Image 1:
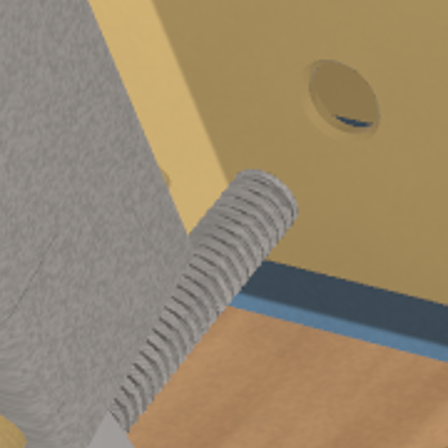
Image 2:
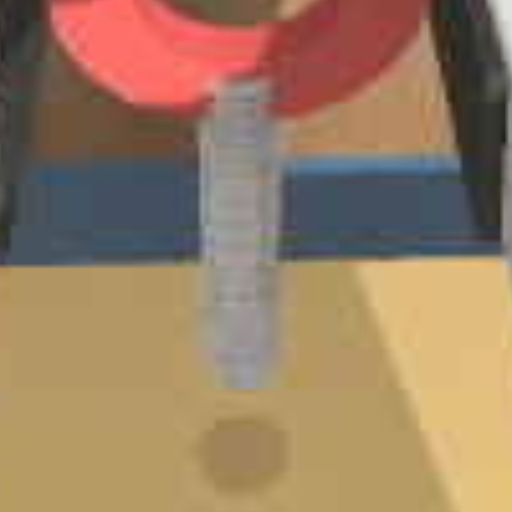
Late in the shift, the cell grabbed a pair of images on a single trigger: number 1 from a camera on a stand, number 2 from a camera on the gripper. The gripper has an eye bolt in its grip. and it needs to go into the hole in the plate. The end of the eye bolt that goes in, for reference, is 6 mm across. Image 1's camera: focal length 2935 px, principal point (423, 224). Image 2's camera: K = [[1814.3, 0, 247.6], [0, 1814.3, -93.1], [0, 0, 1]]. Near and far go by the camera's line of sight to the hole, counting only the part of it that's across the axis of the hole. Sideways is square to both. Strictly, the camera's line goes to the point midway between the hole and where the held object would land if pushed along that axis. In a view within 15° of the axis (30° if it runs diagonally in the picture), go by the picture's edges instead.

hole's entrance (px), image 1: (339, 101)
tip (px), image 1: (267, 195)
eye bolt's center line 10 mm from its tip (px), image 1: (200, 278)
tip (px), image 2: (241, 361)
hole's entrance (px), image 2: (241, 449)
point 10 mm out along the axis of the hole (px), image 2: (240, 397)
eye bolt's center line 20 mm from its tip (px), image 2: (240, 194)
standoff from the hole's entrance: 11.0 mm
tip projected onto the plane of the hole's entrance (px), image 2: (243, 421)
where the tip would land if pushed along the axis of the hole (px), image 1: (340, 128)
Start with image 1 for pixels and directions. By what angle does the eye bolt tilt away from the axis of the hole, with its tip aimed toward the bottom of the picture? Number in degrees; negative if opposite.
-6.7
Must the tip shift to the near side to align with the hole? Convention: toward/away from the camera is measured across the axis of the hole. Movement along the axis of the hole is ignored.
yes
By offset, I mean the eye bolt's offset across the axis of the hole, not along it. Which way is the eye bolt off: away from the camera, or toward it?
away
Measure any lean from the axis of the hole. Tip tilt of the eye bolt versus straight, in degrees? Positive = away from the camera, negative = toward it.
-7.4°
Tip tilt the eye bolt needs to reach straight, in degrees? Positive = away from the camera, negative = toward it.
+7.4°
